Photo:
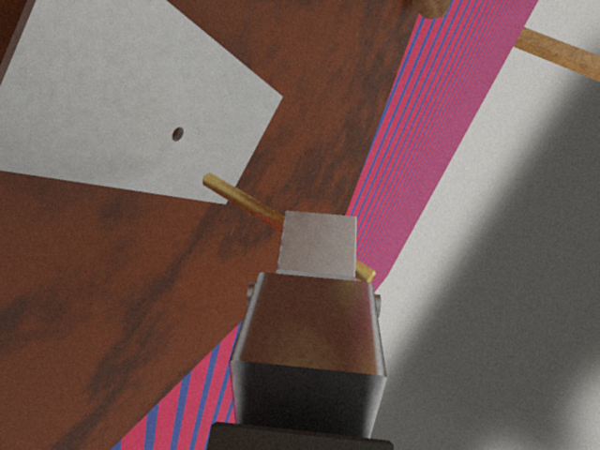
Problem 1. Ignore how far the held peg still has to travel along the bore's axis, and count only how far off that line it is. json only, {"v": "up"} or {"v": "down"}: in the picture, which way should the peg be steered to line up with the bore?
{"v": "up"}

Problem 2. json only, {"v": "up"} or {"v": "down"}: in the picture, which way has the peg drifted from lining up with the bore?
{"v": "down"}

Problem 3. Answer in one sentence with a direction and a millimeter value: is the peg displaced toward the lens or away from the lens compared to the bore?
It is displaced 7.0 mm away from the lens.

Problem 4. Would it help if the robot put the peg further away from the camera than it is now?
No

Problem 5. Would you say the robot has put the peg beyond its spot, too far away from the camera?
Yes
